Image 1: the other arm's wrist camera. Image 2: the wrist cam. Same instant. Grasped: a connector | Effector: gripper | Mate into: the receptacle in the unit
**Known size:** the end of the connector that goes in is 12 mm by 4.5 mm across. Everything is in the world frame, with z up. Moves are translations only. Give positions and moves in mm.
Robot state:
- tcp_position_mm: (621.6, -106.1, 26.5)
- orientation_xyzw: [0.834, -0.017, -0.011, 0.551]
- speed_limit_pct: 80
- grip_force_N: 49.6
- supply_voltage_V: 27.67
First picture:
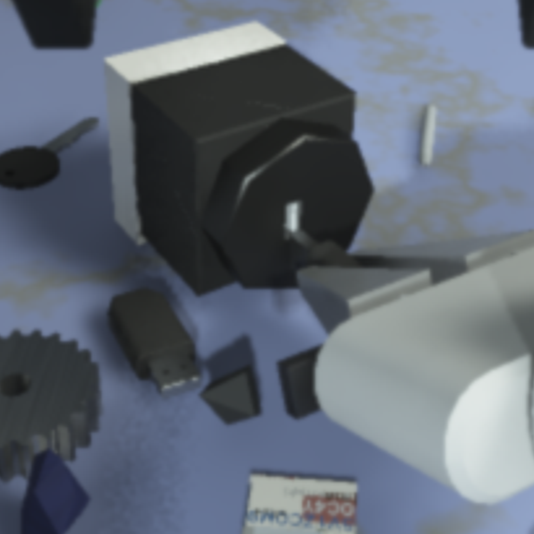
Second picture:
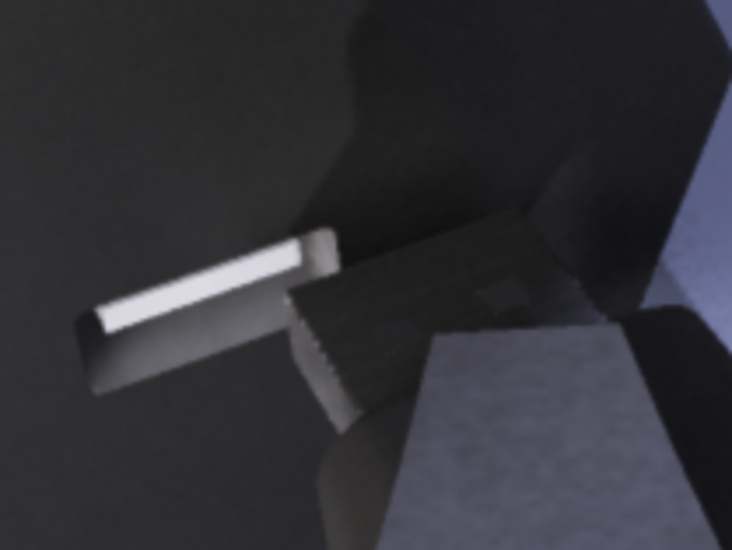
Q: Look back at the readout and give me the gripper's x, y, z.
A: (621.6, -106.1, 26.5)
